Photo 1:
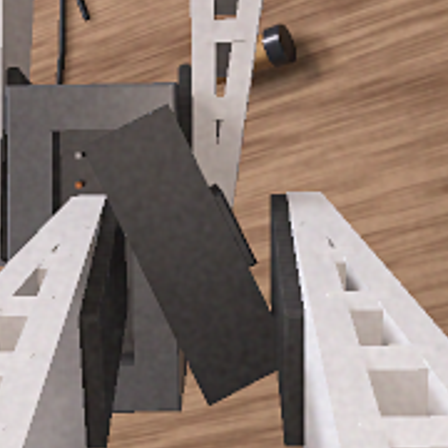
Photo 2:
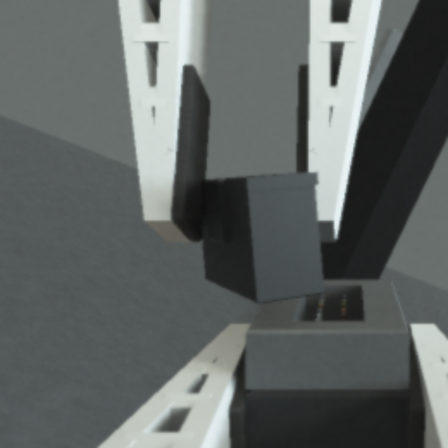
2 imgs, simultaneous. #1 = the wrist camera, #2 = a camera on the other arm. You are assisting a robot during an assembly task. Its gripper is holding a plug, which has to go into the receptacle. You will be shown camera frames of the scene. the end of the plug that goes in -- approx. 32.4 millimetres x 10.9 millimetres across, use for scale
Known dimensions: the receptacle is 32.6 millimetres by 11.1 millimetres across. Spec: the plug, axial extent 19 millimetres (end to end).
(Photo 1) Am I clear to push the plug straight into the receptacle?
No. Tilt the plug's rear end 4.6° to the left, pivoting on its leading end. Turn it 25.2° clockwise, as seen from its rear end. Shift the plug 13 mm to the left and 2 mm toward the bottom of the picture. Then slide it straight in.

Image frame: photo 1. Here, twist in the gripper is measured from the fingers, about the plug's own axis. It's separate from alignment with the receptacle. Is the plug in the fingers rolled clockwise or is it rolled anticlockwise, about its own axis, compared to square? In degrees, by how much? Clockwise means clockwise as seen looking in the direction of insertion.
25.2° anticlockwise
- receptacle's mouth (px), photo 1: (92, 247)
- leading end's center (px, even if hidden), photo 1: (181, 232)
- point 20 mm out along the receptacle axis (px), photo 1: (71, 270)
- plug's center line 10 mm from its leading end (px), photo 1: (184, 243)
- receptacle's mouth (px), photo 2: (331, 300)
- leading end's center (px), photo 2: (259, 286)
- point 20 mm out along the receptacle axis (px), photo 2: (331, 187)
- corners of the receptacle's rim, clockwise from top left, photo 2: (306, 284), (361, 284), (364, 321), (292, 321)
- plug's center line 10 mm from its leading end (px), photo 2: (254, 229)
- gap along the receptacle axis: 3 mm
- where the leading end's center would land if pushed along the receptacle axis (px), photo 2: (259, 302)
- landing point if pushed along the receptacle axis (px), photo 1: (182, 230)

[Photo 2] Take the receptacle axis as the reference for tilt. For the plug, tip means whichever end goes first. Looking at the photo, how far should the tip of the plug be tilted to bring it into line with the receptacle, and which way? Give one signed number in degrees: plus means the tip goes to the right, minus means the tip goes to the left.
-4.5°

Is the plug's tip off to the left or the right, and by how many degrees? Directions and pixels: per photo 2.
The right, 4.5°
